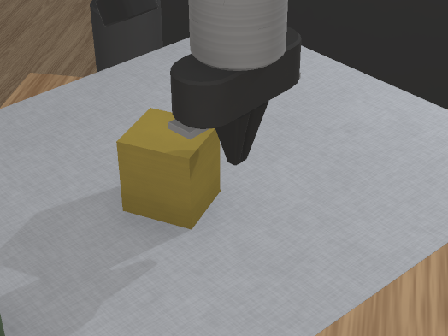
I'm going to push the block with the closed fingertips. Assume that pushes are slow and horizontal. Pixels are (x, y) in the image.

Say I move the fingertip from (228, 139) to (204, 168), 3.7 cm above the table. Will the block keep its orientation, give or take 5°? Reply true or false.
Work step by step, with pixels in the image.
In the image, it goes mostly down.
The center of mass is at (170, 167).
The push's line passes right of the center of mass.
Pushing down, right of the center of mass, turns it clockwise.
Answer: false
